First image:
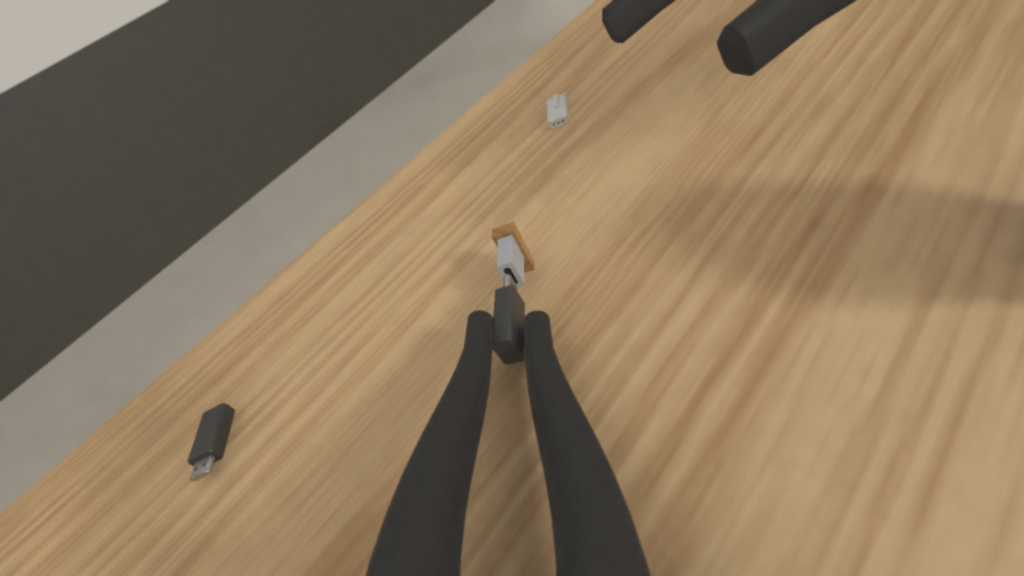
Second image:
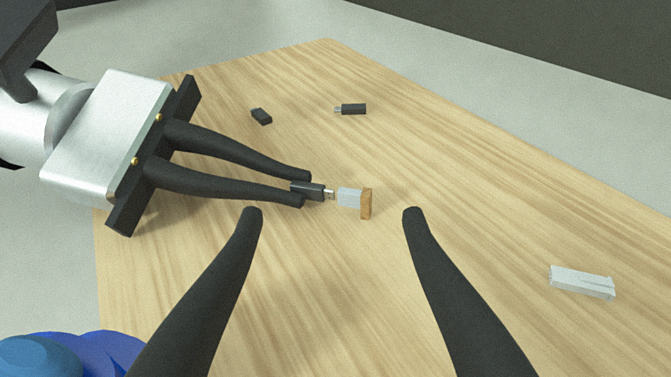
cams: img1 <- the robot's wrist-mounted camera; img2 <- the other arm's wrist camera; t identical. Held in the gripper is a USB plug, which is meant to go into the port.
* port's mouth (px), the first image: [510, 276]
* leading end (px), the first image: [510, 282]
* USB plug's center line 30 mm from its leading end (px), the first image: [508, 352]
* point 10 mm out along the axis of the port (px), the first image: [510, 296]
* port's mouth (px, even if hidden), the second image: [338, 196]
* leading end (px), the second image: [334, 195]
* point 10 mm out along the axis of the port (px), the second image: [324, 193]
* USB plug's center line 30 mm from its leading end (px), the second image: [292, 188]
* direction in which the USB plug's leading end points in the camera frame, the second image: [0.94, 0.15, -0.32]
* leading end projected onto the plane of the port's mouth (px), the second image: [338, 196]
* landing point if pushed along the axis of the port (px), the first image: [510, 276]

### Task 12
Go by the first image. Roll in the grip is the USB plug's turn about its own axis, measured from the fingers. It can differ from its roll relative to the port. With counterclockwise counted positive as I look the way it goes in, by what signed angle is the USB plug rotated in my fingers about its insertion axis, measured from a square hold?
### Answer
25°

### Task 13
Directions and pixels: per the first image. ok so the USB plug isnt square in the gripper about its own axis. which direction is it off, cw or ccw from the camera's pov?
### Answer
ccw

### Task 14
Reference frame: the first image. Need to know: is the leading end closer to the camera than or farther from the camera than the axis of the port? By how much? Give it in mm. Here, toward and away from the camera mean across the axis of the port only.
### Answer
0.0 mm

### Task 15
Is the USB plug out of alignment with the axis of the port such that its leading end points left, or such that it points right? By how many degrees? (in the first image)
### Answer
right, 2°

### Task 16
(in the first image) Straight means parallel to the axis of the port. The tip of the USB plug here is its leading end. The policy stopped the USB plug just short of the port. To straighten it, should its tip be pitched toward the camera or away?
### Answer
Its tip should be pitched away from the camera.

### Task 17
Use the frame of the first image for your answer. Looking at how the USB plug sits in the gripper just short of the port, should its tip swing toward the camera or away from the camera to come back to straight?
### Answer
Its tip should swing 3° away from the camera.

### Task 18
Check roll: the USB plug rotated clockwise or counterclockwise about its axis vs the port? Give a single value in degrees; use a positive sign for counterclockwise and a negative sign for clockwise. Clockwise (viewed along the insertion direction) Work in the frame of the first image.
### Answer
1

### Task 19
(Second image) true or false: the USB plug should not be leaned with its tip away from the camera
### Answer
false

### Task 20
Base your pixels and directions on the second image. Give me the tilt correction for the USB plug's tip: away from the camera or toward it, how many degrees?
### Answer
Away from the camera, 3°
